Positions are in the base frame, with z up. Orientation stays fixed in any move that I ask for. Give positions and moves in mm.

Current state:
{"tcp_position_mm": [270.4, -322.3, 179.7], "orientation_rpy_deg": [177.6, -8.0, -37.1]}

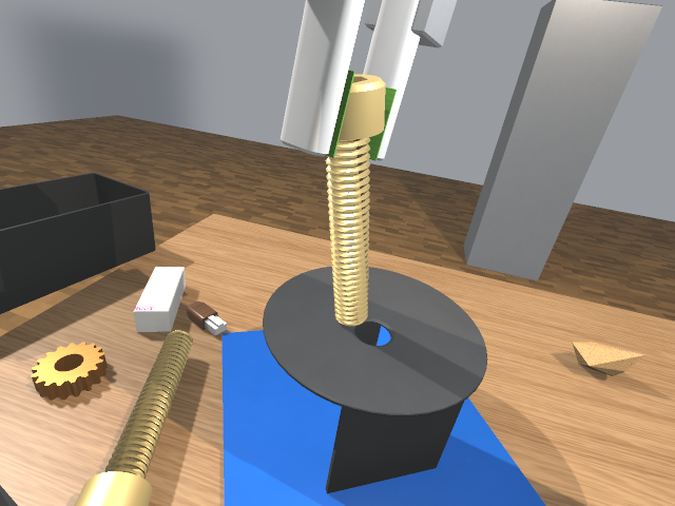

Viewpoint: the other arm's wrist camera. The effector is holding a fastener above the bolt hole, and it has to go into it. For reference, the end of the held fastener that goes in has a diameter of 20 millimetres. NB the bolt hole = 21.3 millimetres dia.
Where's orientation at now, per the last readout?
[177.6, -8.0, -37.1]
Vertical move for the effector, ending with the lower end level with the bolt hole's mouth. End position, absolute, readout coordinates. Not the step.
[270.4, -322.3, 175.8]
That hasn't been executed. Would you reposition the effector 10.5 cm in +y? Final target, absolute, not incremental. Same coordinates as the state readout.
[270.4, -217.3, 179.7]
